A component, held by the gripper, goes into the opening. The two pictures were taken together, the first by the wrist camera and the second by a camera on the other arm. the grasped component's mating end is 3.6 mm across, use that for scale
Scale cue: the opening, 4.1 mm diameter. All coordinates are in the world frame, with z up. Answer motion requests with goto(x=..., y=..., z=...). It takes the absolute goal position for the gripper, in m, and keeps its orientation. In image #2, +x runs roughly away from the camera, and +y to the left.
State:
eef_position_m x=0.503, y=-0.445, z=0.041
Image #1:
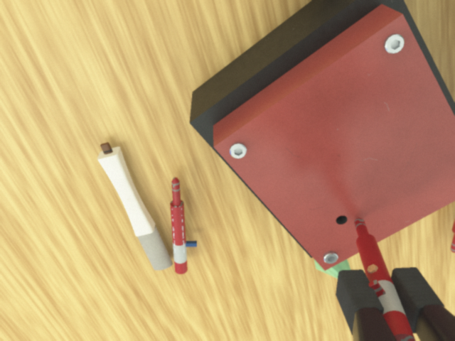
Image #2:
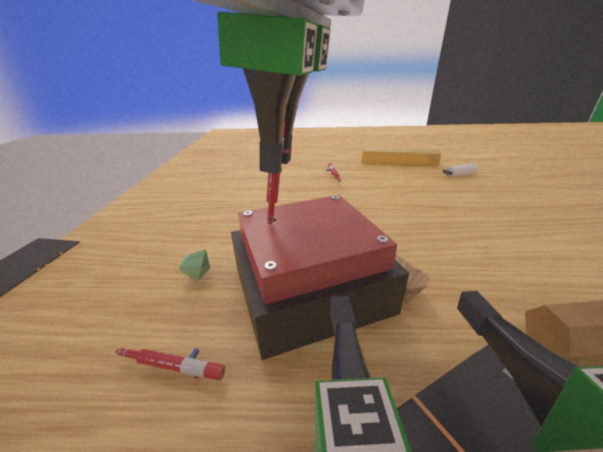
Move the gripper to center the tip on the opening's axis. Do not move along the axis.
goto(x=0.509, y=-0.446, z=0.041)

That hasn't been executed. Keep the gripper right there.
goto(x=0.503, y=-0.445, z=0.041)
